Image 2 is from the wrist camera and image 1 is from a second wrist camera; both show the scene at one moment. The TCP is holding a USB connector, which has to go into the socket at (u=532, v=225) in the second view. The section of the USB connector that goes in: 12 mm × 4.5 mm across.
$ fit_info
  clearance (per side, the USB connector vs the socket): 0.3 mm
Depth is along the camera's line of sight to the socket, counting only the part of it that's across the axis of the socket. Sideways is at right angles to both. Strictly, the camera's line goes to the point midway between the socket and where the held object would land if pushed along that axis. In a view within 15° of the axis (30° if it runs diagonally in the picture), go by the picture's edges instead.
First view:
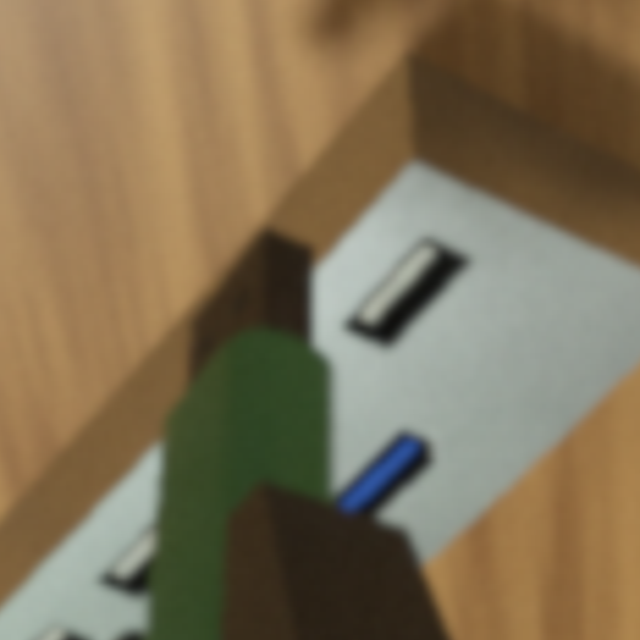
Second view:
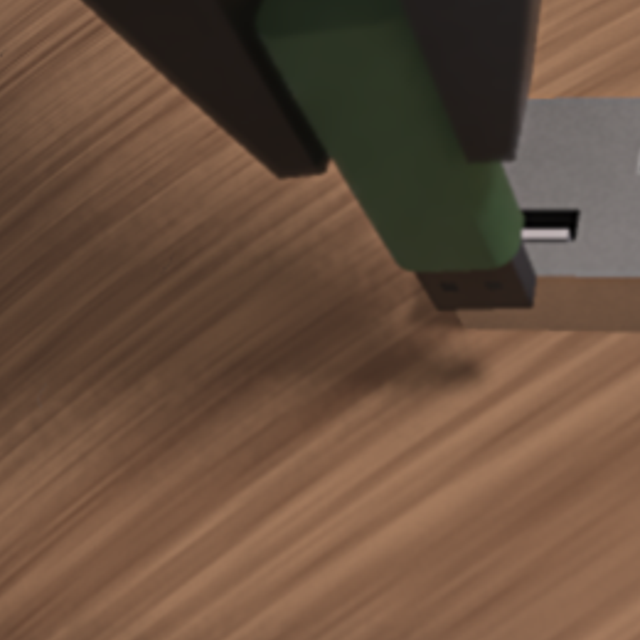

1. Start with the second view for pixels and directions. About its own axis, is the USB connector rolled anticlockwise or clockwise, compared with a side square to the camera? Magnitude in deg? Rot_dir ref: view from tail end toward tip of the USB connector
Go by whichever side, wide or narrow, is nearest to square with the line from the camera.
Clockwise, 31 degrees
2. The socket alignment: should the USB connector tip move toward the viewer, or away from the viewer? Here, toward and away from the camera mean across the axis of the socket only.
Away
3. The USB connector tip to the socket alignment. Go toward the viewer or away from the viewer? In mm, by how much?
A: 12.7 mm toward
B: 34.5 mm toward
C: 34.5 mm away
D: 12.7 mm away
D
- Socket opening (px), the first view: [406, 294]
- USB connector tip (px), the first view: [252, 284]
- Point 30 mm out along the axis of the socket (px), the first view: [419, 570]
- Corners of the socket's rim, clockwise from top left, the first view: [424, 234], [475, 259], [388, 351], [338, 328]
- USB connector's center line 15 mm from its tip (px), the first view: [246, 424]
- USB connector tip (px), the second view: [487, 294]
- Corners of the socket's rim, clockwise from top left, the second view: [490, 209], [581, 209], [575, 241], [483, 241]
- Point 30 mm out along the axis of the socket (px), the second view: [474, 74]
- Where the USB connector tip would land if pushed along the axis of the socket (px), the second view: [505, 328]
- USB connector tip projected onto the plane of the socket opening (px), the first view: [255, 212]
